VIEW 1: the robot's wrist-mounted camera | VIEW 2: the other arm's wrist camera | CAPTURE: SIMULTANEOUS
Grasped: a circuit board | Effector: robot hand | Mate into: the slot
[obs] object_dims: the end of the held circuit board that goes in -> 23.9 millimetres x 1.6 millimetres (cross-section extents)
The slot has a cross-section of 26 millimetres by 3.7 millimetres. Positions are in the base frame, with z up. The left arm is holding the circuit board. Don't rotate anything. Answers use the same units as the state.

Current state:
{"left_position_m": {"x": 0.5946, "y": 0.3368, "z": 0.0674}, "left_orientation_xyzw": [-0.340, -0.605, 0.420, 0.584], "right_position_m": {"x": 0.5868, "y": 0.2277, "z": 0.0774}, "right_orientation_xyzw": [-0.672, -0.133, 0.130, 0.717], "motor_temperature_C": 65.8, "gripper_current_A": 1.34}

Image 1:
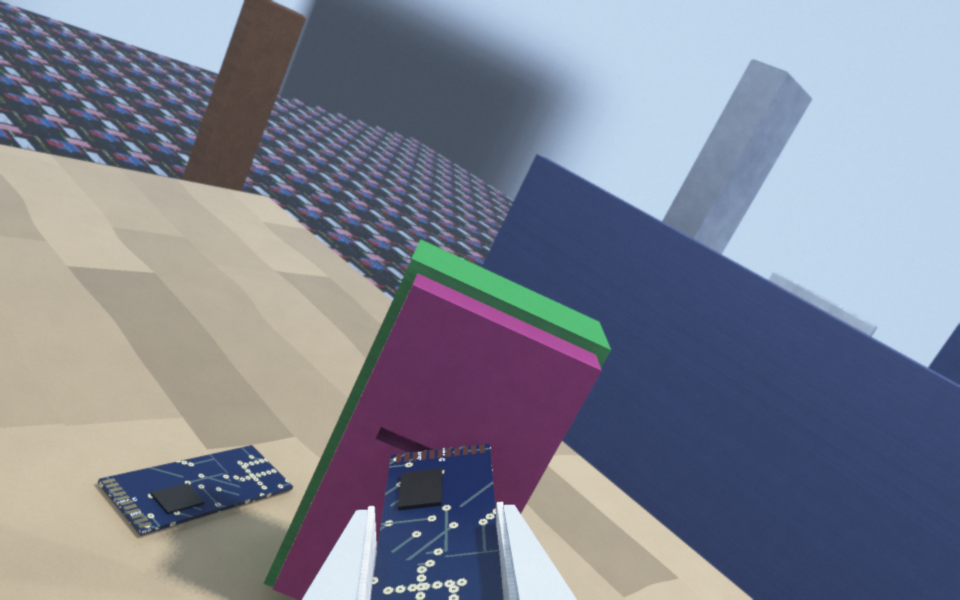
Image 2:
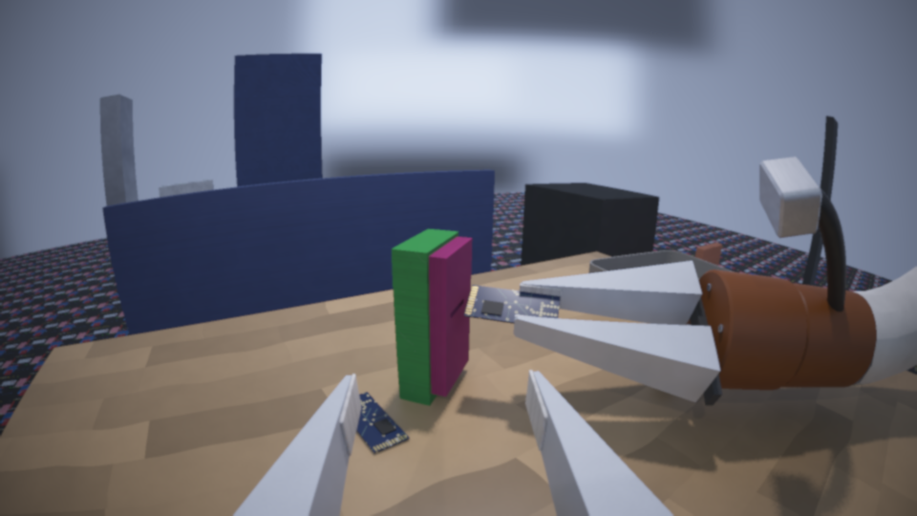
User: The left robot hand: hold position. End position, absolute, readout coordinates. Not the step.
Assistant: {"x": 0.5946, "y": 0.3368, "z": 0.0674}

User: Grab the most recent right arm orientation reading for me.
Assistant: [-0.672, -0.133, 0.130, 0.717]
